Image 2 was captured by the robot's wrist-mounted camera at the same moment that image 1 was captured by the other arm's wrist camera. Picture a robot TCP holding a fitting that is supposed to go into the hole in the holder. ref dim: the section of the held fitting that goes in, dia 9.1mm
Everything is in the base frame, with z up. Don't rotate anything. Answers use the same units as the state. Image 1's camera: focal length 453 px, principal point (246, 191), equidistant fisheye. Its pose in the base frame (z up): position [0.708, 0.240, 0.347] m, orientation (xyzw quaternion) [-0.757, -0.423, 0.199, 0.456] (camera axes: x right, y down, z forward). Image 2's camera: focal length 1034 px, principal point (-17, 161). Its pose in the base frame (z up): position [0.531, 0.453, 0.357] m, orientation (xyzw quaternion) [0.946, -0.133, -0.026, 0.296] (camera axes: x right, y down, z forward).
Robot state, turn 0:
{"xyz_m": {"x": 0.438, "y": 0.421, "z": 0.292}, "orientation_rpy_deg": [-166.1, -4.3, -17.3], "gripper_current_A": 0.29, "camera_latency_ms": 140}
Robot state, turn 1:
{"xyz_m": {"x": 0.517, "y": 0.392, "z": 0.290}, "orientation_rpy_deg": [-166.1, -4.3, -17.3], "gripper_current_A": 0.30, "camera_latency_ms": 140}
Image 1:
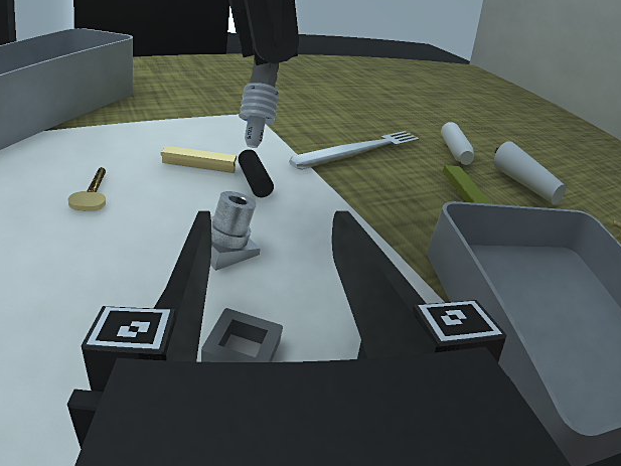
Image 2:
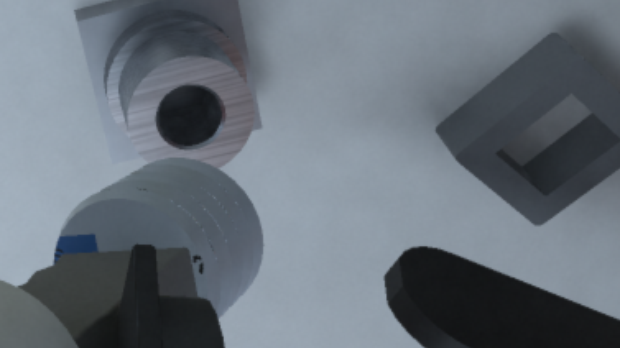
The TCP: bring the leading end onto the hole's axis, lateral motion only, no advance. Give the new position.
{"x": 0.517, "y": 0.394, "z": 0.290}
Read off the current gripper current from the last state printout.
0.30 A
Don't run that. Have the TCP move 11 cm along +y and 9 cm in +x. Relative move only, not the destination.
{"x": 0.090, "y": 0.110, "z": 0.000}
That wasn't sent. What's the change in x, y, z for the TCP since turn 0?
{"x": 0.079, "y": -0.029, "z": -0.002}
